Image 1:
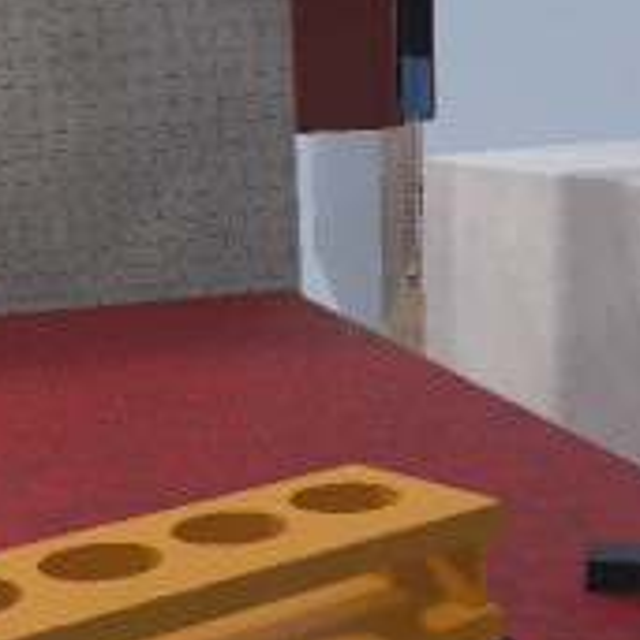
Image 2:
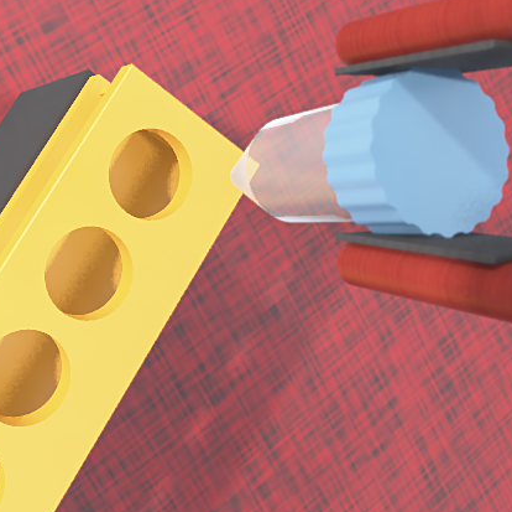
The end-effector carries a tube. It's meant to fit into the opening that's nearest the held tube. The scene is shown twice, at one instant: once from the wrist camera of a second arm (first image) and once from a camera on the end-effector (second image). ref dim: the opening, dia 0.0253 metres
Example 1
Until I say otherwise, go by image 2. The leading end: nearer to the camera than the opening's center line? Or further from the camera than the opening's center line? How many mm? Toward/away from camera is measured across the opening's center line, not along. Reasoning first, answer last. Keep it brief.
Image 2: leading end at [240, 176], opening at [151, 174]
Image 1: leading end at [365, 340], opening at [345, 497]
Let g be the gap along the axis, d the offset away from image 2's camera, and s the offset downward in image 2
s ≈ -0.3 mm
In image 2 it looks 20.3 mm out along the axis: 0.43 g + 0.9 d = 20.3
In image 1 it looks 33.5 mm out along the axis: 0.96 g - 0.08 d - 0.26 s = 33.5
Solving: g = 35.3 mm, d = 5.7 mm
Answer: Further, 5.7 mm
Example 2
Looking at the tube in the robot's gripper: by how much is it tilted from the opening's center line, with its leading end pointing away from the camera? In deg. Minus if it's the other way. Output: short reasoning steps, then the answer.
Leading end at [240, 176]
50 mm back along its center line: [409, 153]
If it were straight, that would be at [411, 183]
The difference has a component of 2.1 px nearer to the camera
At about 4.96 px/mm, that's 2.1 / 4.96 = 0.4 mm
Its tail end leans asin(0.4 / 50) = 0° that way
Answer: 0
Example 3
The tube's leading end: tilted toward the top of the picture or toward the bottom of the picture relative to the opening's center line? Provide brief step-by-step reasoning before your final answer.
Leading end at [240, 176]
50 mm back along its center line: [409, 153]
If it were straight, that would be at [411, 183]
The difference has a component of 29.4 px toward the top of the picture
At about 6.17 px/mm, that's 29.4 / 6.17 = 4.8 mm
Its tail end leans asin(4.8 / 50) = 6° that way, so its leading end points toward the bottom of the picture
Answer: Down
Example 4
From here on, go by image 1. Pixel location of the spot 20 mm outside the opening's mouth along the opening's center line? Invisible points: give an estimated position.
[342, 409]
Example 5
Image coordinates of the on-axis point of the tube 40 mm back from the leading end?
[364, 146]
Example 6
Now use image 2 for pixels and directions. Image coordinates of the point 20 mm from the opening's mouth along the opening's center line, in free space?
[186, 175]
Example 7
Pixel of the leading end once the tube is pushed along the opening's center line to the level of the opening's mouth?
[169, 173]
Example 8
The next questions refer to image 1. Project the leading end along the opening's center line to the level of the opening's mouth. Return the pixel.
[369, 498]
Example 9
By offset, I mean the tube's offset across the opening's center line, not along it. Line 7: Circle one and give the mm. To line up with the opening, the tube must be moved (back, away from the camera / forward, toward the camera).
Back, away from the camera, 1.4 mm
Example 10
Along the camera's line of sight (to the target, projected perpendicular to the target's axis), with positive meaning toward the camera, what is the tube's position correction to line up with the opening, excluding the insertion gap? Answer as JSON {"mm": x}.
{"mm": -1.4}
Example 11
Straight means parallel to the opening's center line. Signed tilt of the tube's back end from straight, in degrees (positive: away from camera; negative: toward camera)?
+5°
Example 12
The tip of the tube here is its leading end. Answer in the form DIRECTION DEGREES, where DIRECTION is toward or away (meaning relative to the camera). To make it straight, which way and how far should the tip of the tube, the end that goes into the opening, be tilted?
away 5
